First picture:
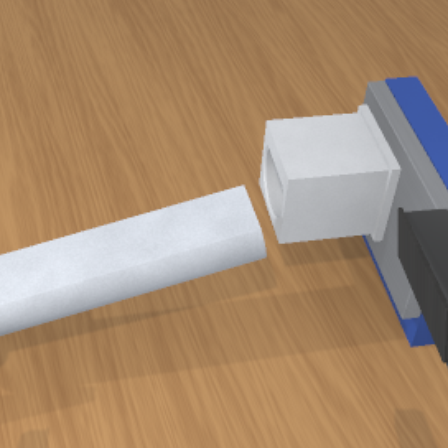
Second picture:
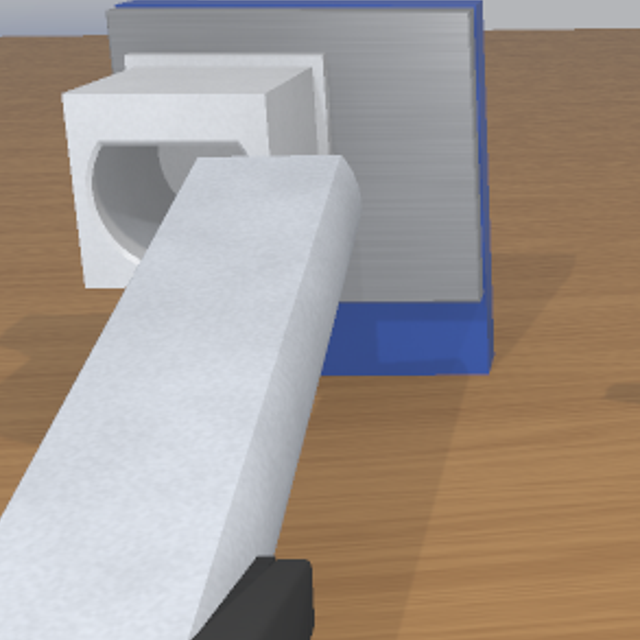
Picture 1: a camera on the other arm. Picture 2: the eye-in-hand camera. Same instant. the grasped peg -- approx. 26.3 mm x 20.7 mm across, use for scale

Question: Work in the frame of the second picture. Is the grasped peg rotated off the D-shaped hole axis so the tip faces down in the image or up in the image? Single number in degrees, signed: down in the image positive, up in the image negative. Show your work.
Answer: Tip at (275, 201)
50 mm back along its center line: (211, 364)
If it were straight, that would be at (178, 287)
The difference has a component of 79.7 px down in the image
At about 7.79 px/mm, that's 79.7 / 7.79 = 10.2 mm
Its back end leans asin(10.2 / 50) = 12° that way, so its tip points up in the image
So: -12
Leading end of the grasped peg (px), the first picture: (254, 220)
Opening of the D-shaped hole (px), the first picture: (272, 181)
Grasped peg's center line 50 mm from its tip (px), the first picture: (115, 261)
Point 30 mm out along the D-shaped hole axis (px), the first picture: (192, 189)
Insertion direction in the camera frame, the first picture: [0.98, -0.08, 0.16]
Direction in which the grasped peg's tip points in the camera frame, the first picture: [0.96, -0.27, 0.07]
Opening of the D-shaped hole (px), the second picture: (173, 192)
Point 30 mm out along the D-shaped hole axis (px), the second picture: (109, 235)
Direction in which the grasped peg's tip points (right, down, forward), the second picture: [-0.08, -0.48, 0.87]
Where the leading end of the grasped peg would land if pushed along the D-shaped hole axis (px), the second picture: (291, 186)
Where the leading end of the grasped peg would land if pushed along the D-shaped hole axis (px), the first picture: (286, 217)
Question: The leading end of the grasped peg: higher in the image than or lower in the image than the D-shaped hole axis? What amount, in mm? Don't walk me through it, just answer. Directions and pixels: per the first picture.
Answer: Lower, 13.1 mm
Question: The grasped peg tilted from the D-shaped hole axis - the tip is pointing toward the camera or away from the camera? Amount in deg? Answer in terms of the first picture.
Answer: Toward, 6 deg
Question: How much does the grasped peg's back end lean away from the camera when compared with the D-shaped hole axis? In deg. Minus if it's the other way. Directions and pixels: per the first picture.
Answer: 6
